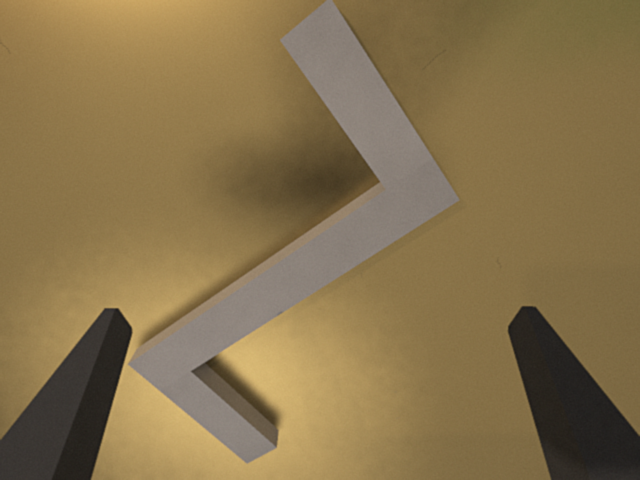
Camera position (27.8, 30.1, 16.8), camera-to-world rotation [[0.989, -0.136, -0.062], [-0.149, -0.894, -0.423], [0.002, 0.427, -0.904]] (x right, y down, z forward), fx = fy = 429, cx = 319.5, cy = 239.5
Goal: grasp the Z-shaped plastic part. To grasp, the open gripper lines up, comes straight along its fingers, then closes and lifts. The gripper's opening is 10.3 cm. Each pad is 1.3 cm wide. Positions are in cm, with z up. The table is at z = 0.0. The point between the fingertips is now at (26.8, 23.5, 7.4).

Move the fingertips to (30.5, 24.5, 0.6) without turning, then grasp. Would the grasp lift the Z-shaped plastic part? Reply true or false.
true
